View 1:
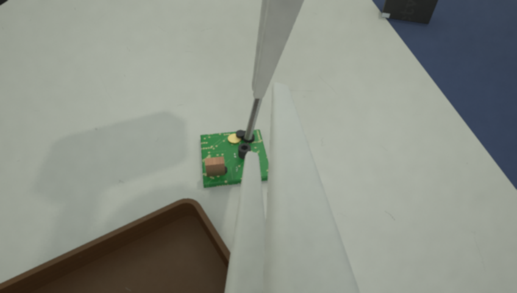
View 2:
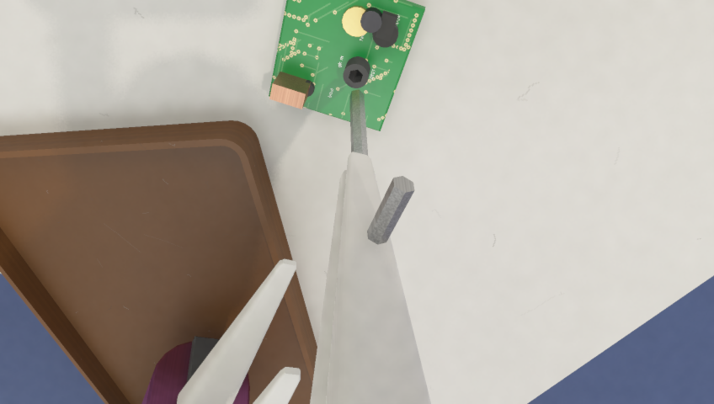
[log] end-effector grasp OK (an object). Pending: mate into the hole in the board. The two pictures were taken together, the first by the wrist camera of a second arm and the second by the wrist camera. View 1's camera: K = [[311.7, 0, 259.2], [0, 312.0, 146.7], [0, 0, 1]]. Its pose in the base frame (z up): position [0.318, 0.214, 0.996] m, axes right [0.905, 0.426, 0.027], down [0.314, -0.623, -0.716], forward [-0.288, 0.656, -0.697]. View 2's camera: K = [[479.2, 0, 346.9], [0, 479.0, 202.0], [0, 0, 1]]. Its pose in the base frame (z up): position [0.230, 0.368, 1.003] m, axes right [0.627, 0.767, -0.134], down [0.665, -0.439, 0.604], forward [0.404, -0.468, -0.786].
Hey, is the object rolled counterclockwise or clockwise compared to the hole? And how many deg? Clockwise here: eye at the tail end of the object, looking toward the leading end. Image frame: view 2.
Clockwise, 2°

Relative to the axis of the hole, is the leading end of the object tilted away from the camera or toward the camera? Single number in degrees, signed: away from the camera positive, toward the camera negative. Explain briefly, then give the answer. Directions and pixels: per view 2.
Leading end at [356, 95]
20 mm back along its center line: [358, 140]
If it were straight, that would be at [346, 131]
The difference has a component of 6.0 px away from the camera
At about 3.71 px/mm, that's 6.0 / 3.71 = 1.6 mm
Its tail end leans asin(1.6 / 20) = 5° that way, so its leading end points toward the camera
Final answer: -5

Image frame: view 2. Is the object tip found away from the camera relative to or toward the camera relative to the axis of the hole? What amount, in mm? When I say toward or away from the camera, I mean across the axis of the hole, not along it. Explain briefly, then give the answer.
View 2: leading end at [356, 95], hole at [355, 76]
View 1: leading end at [247, 137], hole at [244, 147]
Let g be the gap along the axis, d the offset away from view 2's camera, and s the offset to the right in view 2
s ≈ 1.7 mm
In view 2 it looks 4.5 mm out along the axis: 0.4 g + 0.92 d - 0.01 s = 4.5
In view 1 it looks 5.1 mm out along the axis: 0.72 g - 0.69 d + 0.1 s = 5.1
Solving: g = 8.2 mm, d = 1.4 mm
Final answer: Away, 1.4 mm

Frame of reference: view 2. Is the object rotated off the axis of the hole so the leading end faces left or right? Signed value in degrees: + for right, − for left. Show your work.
Leading end at [356, 95]
20 mm back along its center line: [358, 140]
If it were straight, that would be at [346, 131]
The difference has a component of 14.5 px right
At about 4.26 px/mm, that's 14.5 / 4.26 = 3.4 mm
Its tail end leans asin(3.4 / 20) = 10° that way, so its leading end points left
Final answer: -10
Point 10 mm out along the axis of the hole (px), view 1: [244, 133]
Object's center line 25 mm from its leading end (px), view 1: [257, 101]
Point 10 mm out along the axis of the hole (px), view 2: [351, 91]
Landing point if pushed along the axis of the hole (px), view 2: [360, 82]
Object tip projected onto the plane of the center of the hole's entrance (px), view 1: [247, 148]
